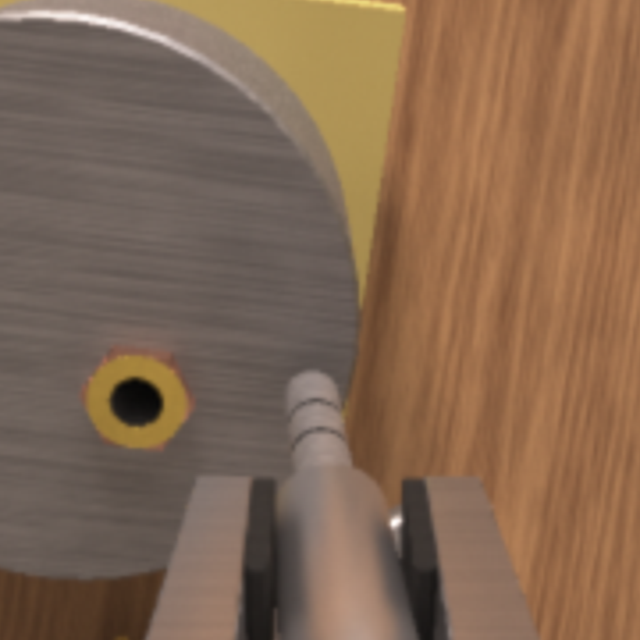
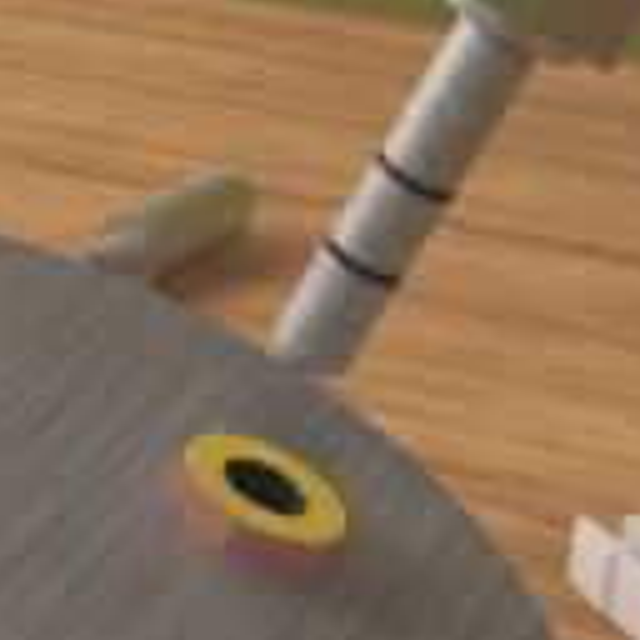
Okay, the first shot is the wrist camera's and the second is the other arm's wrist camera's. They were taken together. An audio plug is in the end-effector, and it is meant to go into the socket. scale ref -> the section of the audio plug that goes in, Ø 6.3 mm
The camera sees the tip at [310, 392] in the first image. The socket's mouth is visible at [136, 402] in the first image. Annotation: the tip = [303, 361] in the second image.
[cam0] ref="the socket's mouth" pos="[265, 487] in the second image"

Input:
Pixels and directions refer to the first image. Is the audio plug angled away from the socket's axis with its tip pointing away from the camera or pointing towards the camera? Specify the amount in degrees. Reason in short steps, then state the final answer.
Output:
If it were straight, the audio plug would be seen about 21° from end-on
It's seen about 24° from end-on
Its back end leans 24 - 21 = 3° away from the camera, so its tip points towards the camera
Answer: towards, 3 degrees
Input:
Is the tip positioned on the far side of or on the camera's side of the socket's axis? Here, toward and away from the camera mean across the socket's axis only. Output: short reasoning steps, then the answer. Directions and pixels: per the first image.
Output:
The first image: tip at [310, 392], socket at [136, 402]
The second image: tip at [303, 361], socket at [265, 487]
Let g be the gap along the axis, d the offset away from the first image's camera, and s the offset to the right in the first image
s ≈ 20.6 mm
In the first image it looks -7.6 mm out along the axis: 0.39 g + 0.91 d - 0.16 s = -7.6
In the second image it looks 9.6 mm out along the axis: 0.9 g - 0.06 d + 0.44 s = 9.6
Solving: g = 0.3 mm, d = -4.8 mm
Answer: camera's side
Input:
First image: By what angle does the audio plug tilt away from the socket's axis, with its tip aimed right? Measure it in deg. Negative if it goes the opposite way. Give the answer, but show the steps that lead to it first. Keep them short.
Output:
Tip at [310, 392]
50 mm back along its center line: [346, 632]
If it were straight, that would be at [317, 610]
The difference has a component of 33.1 px right
At about 11.85 px/mm, that's 33.1 / 11.85 = 2.8 mm
Its back end leans asin(2.8 / 50) = 3° that way, so its tip points left
Answer: -3
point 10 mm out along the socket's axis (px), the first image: [126, 435]
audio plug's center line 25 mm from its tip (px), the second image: [473, 80]
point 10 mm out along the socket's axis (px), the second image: [330, 370]
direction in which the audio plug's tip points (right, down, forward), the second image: [-0.45, 0.79, 0.41]
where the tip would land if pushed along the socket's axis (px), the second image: [301, 364]
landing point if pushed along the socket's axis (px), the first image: [310, 391]
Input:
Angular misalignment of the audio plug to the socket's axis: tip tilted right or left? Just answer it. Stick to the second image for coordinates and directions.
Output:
left
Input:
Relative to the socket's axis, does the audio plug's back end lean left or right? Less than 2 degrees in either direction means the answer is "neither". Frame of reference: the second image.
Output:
right
